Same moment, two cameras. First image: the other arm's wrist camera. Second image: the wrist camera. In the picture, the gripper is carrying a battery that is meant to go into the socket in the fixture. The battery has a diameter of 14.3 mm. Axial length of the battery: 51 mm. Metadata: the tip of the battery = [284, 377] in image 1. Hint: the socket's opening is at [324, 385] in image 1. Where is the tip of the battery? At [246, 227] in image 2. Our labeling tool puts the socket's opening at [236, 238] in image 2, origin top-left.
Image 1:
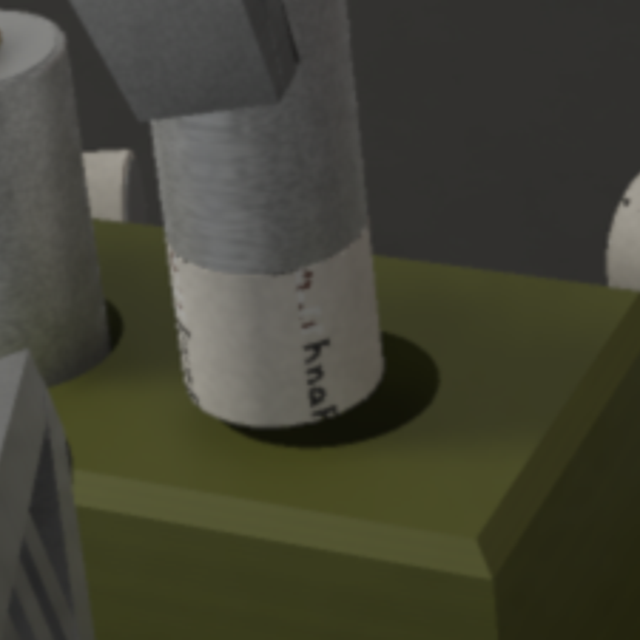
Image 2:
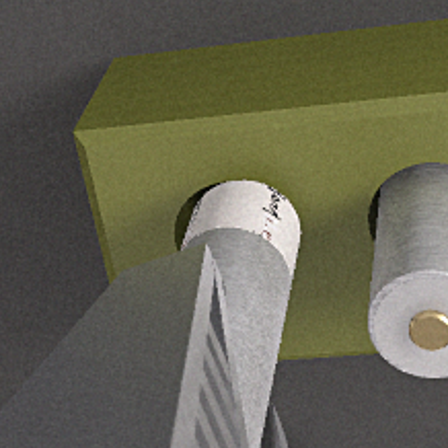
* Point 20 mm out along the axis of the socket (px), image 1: [298, 144]
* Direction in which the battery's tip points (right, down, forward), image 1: [0.13, 0.89, 0.44]
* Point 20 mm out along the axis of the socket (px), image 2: [213, 320]
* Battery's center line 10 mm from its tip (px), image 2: [235, 267]
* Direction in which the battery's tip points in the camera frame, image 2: [0.16, -0.40, 0.90]
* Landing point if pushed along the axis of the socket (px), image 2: [247, 220]
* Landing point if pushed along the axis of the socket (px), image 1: [287, 398]
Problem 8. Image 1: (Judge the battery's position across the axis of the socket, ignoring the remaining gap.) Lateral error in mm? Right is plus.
-2.8 mm
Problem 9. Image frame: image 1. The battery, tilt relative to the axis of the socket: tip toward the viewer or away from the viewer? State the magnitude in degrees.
0°
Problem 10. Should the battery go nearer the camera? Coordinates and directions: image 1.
No
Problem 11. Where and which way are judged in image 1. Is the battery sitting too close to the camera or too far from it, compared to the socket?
Too close
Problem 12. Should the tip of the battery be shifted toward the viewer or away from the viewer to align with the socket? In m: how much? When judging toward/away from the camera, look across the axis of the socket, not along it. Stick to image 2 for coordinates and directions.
0.0030 m away
